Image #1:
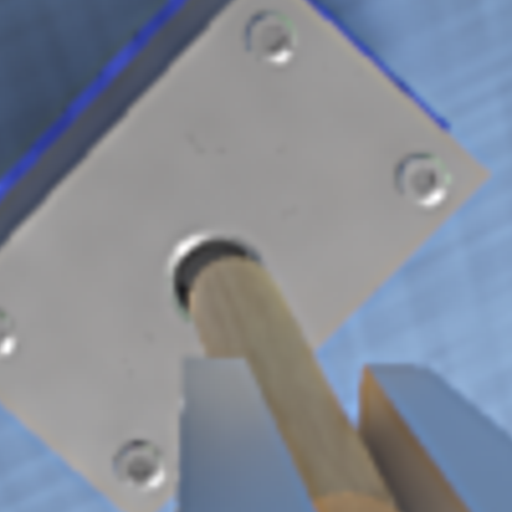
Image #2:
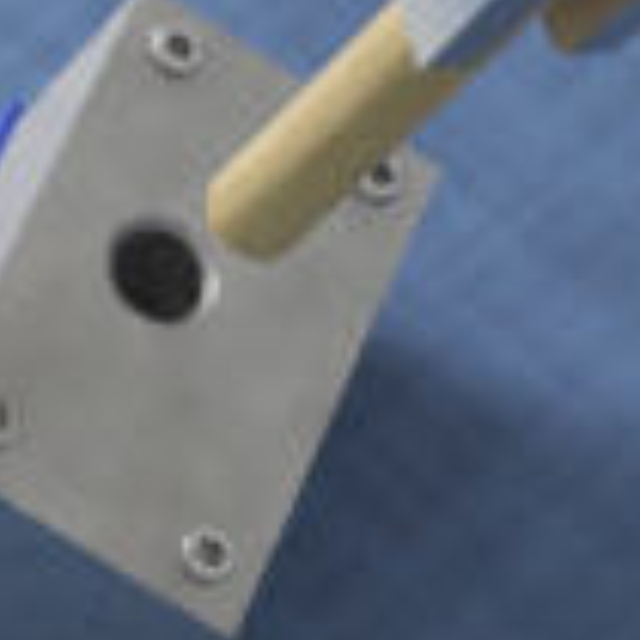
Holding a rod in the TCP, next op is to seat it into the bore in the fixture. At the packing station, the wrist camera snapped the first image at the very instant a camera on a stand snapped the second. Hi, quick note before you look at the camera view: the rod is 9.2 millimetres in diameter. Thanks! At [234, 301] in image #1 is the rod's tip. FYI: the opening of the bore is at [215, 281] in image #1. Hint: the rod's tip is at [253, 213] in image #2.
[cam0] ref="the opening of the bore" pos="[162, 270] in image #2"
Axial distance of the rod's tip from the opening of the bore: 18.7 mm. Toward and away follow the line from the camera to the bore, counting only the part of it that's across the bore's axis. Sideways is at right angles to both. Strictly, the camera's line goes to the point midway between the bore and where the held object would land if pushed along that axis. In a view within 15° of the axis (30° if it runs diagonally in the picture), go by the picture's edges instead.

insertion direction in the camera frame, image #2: [-0.39, 0.48, 0.79]
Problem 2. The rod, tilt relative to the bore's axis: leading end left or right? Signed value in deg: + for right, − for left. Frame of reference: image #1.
0
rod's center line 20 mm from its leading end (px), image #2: [349, 120]
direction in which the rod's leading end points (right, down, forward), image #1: [0.04, -0.19, 0.98]
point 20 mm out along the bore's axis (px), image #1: [233, 327]
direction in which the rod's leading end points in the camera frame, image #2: [-0.38, 0.48, 0.79]
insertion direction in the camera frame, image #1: [0.04, -0.19, 0.98]
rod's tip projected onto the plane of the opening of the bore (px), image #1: [217, 260]
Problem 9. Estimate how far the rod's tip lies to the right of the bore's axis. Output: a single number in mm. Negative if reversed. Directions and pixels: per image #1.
0.1
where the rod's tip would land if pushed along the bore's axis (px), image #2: [169, 295]
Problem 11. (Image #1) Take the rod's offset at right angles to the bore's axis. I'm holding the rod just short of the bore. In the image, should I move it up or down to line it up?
down
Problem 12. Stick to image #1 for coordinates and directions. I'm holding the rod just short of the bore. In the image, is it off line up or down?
up
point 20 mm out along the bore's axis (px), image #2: [252, 182]
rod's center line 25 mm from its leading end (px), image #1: [264, 369]
